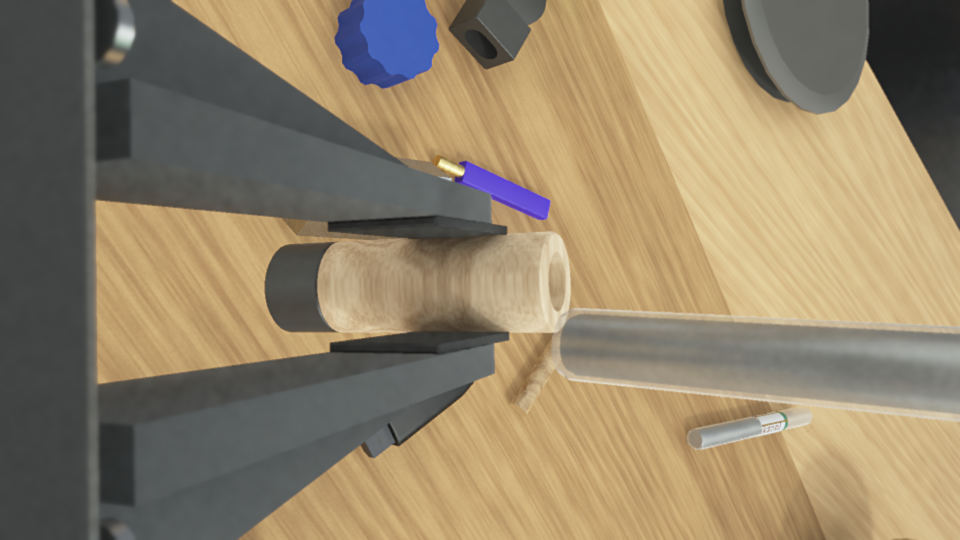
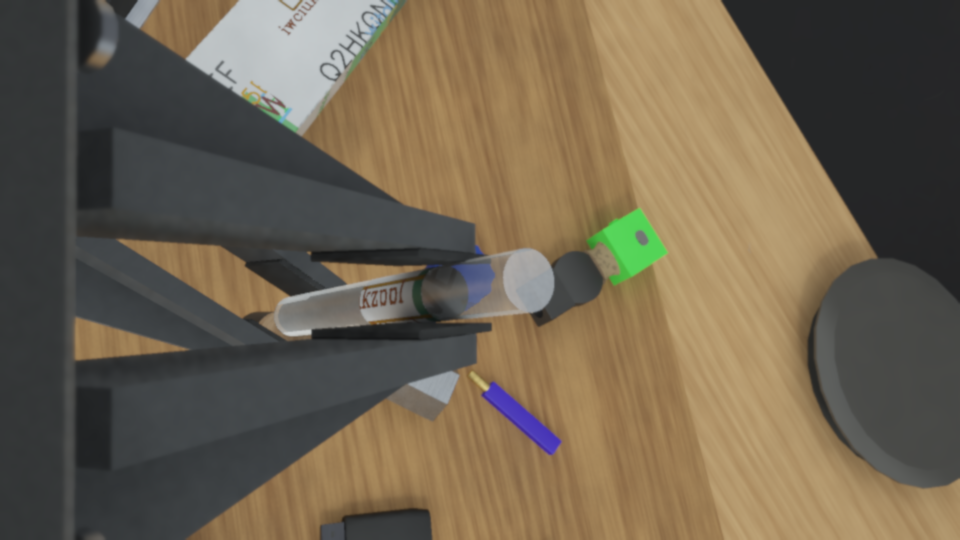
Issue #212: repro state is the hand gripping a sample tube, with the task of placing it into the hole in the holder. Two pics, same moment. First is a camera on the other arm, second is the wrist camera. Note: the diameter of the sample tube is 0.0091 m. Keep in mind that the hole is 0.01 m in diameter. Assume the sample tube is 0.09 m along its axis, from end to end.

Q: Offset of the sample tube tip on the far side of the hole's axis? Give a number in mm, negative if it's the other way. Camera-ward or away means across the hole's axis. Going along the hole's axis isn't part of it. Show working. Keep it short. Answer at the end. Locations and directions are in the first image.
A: The first image: leading end at [567, 343], hole at [557, 281]
The second image: leading end at [291, 316], hole at [365, 344]
Let g be the gap along the axis, d the offset away from the first image's camera, and s the offset downward in the first image
s ≈ 8.9 mm
In the first image it looks 1.1 mm out along the axis: 0.96 g + 0.29 d - 0.01 s = 1.1
In the second image it looks -17.3 mm out along the axis: 0.63 g + 0.69 d - 0.35 s = -17.3
Solving: g = 10.3 mm, d = -29.9 mm
So: -29.9

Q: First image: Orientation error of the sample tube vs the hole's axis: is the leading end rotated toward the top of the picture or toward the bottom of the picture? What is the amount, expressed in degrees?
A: up, 3°

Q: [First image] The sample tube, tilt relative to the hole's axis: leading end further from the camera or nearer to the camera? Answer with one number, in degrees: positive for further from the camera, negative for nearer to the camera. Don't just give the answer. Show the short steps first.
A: If it were straight, the sample tube would be seen about 74° from end-on
It's seen about 61° from end-on
Its back end leans 74 - 61 = 13° nearer to the camera, so its leading end points further from the camera
So: +13
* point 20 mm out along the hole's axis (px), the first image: [679, 278]
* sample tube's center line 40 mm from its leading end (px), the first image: [923, 371]
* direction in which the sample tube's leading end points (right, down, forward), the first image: [-0.82, -0.01, 0.57]
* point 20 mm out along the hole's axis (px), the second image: [416, 346]
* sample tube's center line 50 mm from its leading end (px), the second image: [394, 300]
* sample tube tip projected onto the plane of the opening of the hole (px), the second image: [267, 316]
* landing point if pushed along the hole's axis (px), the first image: [493, 343]

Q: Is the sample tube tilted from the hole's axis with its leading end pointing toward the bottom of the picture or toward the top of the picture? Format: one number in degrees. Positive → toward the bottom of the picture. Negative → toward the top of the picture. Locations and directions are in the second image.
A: +3

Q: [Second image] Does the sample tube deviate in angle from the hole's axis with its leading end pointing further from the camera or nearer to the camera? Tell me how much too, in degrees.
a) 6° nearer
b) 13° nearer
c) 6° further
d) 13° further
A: d

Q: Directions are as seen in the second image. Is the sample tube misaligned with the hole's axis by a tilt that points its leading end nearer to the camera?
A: no
